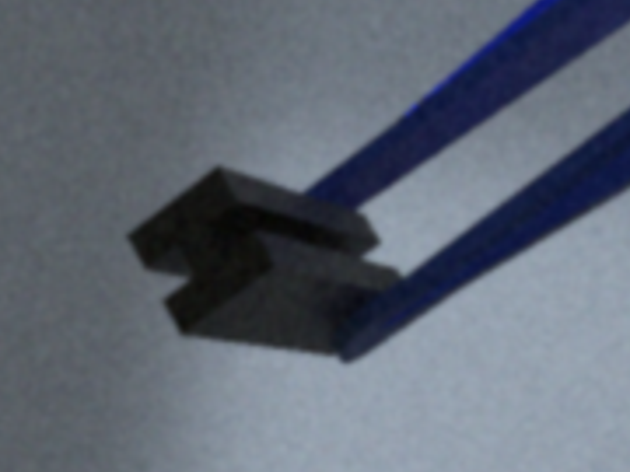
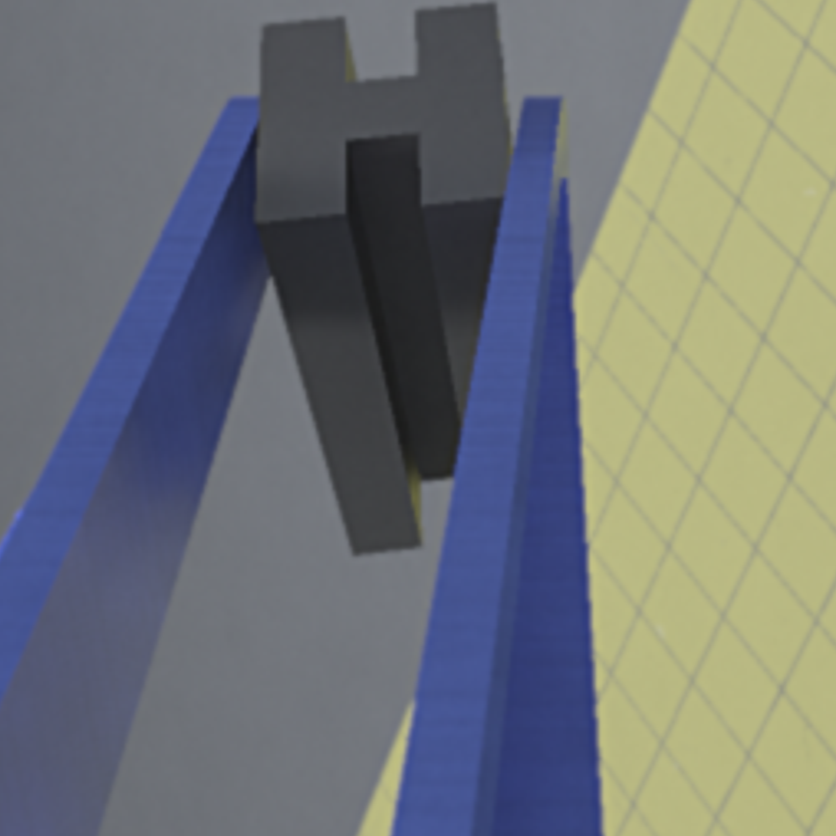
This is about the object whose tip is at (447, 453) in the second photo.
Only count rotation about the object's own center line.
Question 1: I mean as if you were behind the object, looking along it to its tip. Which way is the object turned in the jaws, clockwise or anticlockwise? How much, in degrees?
7.5 degrees anticlockwise
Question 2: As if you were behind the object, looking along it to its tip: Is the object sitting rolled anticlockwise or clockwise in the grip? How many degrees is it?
7.5 degrees anticlockwise
